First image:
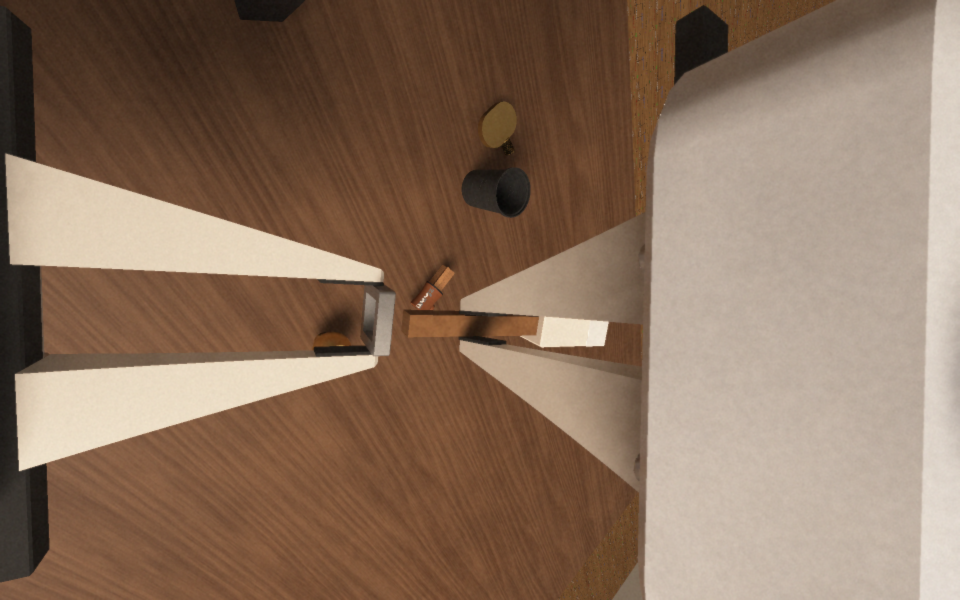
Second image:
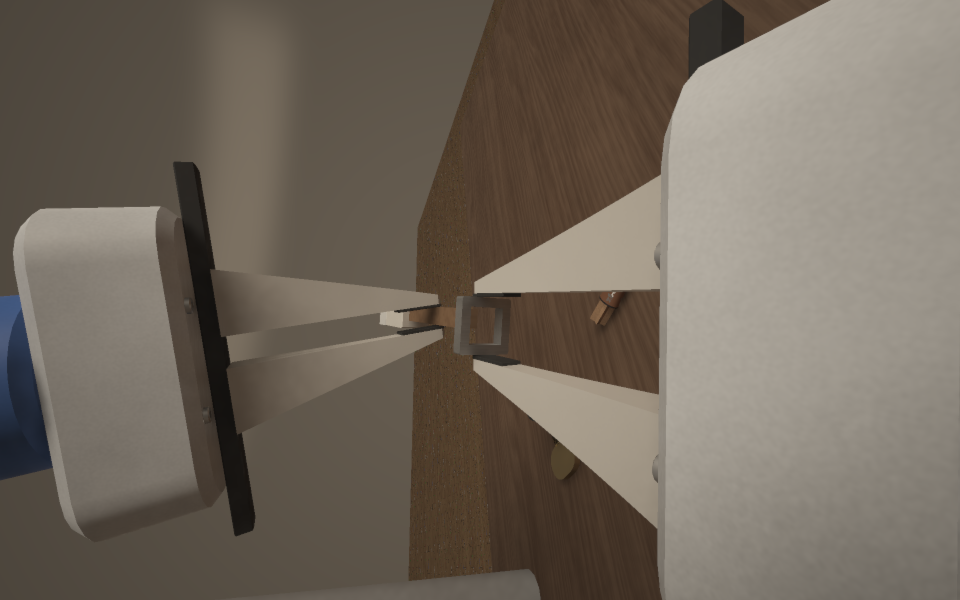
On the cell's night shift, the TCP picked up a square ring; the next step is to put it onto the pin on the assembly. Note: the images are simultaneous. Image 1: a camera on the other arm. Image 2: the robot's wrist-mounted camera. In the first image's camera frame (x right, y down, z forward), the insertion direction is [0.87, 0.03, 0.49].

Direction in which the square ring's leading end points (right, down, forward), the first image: [0.87, 0.04, 0.49]
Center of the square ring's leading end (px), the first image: (384, 316)
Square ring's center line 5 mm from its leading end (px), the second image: (486, 326)
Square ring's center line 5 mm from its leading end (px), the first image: (369, 316)
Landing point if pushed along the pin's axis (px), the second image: (469, 324)
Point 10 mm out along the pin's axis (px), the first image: (376, 323)
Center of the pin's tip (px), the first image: (405, 323)
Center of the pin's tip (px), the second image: (468, 318)
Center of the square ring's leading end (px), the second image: (479, 325)
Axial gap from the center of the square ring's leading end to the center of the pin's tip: 8 mm
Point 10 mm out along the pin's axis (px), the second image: (482, 319)
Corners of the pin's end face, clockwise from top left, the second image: (460, 308), (478, 309), (476, 328), (459, 328)
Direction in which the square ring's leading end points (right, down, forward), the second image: [-0.52, -0.01, 0.85]
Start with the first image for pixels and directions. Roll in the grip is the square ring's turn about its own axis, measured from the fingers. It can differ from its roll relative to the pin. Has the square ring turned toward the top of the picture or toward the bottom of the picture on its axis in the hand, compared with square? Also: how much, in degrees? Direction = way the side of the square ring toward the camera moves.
Down, 3°
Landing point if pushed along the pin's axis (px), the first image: (405, 316)
